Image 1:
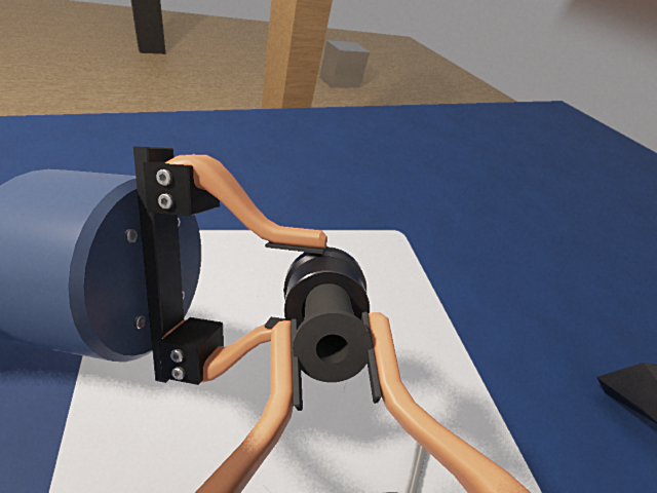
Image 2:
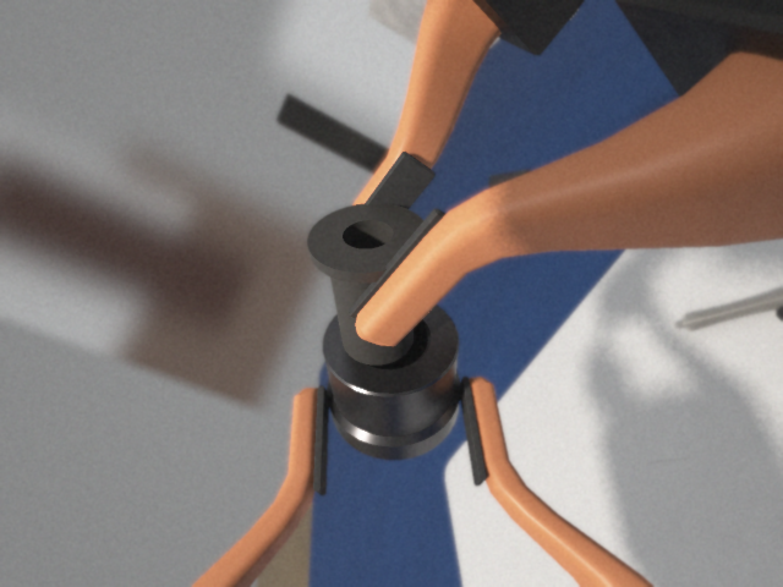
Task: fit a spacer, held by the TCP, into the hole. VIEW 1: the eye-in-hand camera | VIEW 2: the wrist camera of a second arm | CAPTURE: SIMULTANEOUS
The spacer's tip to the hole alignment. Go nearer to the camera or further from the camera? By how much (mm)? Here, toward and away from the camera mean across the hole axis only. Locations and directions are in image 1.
further, 2 mm

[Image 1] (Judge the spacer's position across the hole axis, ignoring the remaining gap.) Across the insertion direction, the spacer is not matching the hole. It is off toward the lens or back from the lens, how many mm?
Toward the lens, 2 mm.

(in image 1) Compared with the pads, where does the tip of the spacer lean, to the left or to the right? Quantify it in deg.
0°
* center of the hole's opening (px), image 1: (327, 311)
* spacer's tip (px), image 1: (328, 304)
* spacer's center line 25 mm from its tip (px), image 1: (332, 348)
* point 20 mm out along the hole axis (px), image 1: (330, 346)
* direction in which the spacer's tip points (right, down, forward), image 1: [-0.03, -0.28, 0.96]
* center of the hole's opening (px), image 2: (390, 336)
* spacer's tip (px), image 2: (378, 336)
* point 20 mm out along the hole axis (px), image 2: (385, 259)
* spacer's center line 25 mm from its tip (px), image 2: (367, 234)
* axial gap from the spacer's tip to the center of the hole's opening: 0 mm
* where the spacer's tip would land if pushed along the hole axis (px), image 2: (378, 336)
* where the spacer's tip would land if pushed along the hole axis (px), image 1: (328, 304)
